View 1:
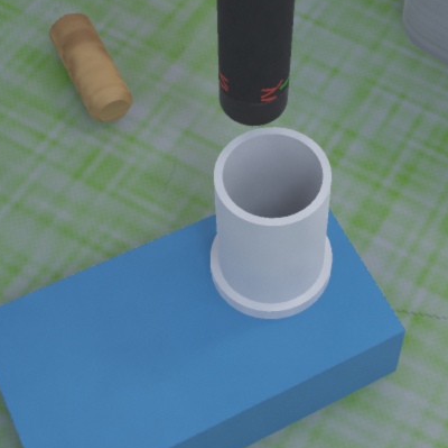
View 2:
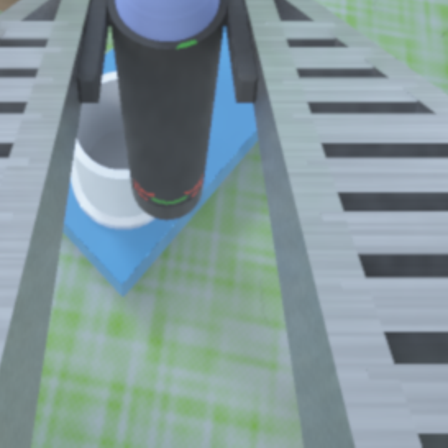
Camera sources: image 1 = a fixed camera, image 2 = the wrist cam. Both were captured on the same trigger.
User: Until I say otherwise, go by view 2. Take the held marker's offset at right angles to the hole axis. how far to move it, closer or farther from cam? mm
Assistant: farther, 15 mm
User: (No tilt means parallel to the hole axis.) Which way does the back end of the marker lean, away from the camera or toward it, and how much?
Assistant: Away from the camera, 4 degrees.
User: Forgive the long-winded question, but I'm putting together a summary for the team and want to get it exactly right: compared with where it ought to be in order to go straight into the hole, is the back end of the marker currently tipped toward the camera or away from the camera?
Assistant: Away
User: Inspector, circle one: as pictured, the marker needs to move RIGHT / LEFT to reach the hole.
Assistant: Left
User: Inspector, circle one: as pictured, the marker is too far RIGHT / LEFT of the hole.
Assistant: Right
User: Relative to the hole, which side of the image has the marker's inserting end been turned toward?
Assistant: Right
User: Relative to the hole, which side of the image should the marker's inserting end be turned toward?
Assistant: Left
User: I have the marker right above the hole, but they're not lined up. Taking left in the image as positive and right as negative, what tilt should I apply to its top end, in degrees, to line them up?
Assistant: -3°
